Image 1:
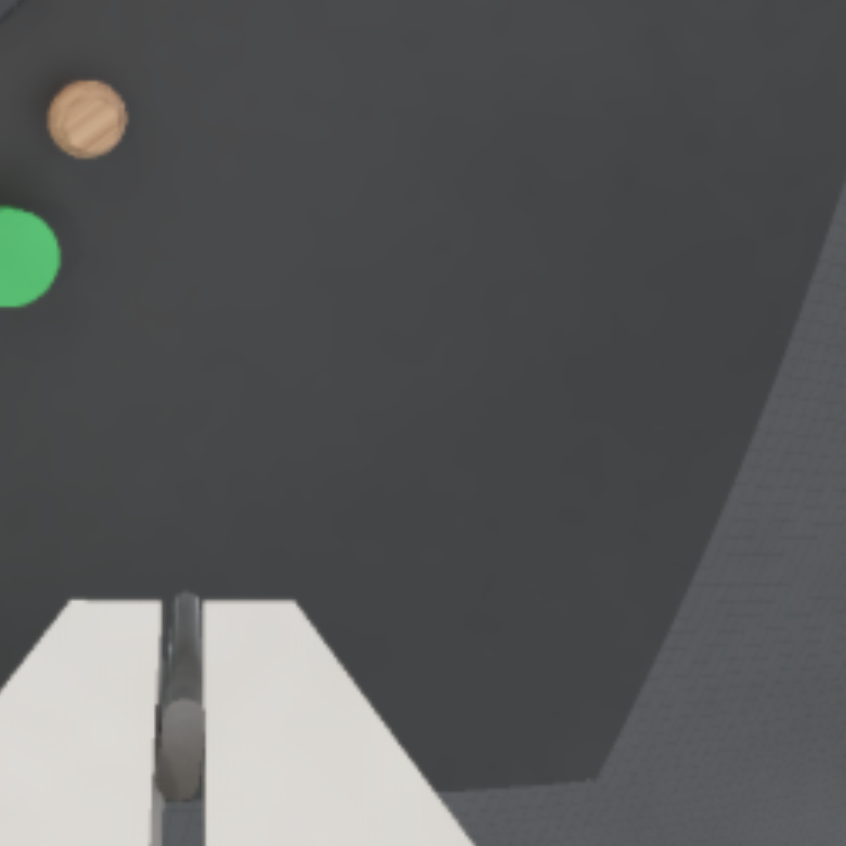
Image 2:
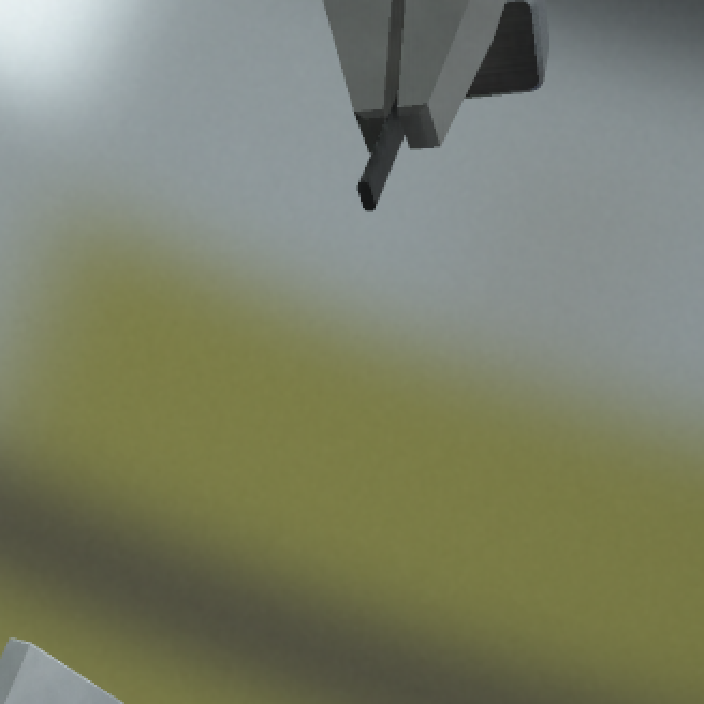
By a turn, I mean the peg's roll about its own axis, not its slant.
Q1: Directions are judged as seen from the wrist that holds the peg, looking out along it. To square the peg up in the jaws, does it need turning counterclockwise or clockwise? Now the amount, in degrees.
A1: Counterclockwise, 6°

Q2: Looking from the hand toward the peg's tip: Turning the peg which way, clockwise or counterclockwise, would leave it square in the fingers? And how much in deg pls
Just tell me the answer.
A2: Counterclockwise, 6°

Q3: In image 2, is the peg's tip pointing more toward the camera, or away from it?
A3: Toward

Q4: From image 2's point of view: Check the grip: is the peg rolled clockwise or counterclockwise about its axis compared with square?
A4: Counterclockwise

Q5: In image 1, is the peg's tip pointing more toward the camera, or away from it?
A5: Away
